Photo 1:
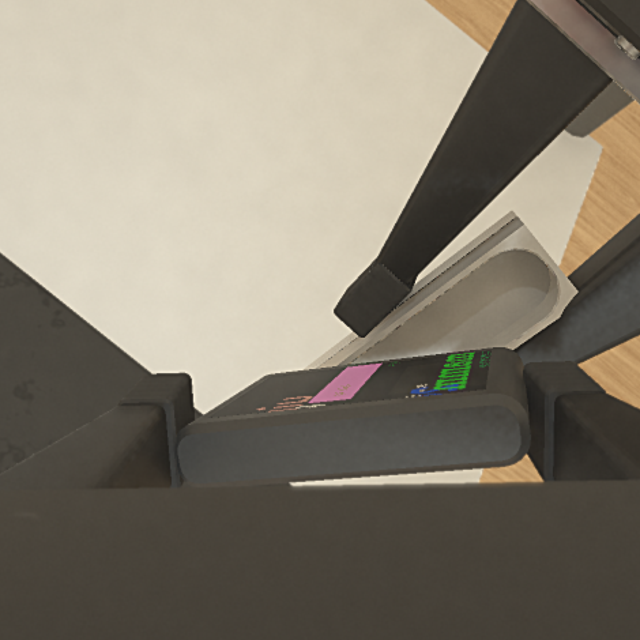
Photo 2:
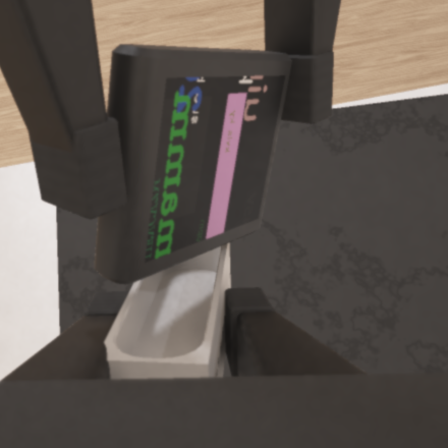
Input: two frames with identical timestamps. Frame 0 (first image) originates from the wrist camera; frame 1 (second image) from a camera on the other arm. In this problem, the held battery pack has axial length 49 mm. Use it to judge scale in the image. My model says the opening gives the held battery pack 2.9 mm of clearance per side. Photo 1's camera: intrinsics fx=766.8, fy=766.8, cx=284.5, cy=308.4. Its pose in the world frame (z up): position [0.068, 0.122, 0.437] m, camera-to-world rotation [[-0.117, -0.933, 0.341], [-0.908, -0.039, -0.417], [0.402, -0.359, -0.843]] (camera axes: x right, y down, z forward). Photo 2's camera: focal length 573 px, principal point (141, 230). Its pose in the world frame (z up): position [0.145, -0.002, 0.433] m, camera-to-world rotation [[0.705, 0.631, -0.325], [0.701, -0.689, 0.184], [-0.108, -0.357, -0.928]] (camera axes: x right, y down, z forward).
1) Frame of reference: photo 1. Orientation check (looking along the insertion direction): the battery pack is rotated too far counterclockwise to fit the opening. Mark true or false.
False

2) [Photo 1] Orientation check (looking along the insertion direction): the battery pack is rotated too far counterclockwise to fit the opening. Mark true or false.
False

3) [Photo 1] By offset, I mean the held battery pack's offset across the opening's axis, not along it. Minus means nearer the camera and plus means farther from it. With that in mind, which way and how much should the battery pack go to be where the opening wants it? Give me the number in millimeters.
-5.7 mm

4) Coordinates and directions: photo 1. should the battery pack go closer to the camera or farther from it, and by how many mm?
closer to the camera, 5.7 mm

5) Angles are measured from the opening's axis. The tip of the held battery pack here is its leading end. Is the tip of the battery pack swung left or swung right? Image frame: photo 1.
It's swung right.

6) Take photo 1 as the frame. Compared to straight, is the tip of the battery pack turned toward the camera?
No

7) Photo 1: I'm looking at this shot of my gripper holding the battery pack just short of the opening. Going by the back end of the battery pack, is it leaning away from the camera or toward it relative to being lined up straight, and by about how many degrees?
Toward the camera, 8°

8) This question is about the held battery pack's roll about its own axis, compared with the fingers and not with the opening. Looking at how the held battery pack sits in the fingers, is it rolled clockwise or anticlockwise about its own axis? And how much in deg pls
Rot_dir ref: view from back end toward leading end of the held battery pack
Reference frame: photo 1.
anticlockwise, 7 degrees
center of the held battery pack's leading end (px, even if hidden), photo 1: (384, 385)
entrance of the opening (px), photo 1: (424, 357)
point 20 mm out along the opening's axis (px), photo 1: (424, 388)
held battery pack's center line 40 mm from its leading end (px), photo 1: (348, 433)
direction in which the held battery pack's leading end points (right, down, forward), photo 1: [0.28, -0.11, 0.95]
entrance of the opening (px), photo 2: (176, 283)
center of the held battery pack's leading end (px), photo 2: (186, 248)
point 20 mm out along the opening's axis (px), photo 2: (172, 203)
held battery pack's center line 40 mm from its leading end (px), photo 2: (209, 88)
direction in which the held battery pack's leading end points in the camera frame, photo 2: [-0.10, 0.93, 0.36]
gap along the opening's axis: 0.49 cm
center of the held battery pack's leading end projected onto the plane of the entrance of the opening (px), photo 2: (187, 266)
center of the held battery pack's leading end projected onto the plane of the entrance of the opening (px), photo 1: (385, 378)

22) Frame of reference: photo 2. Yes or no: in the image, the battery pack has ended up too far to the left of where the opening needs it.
No
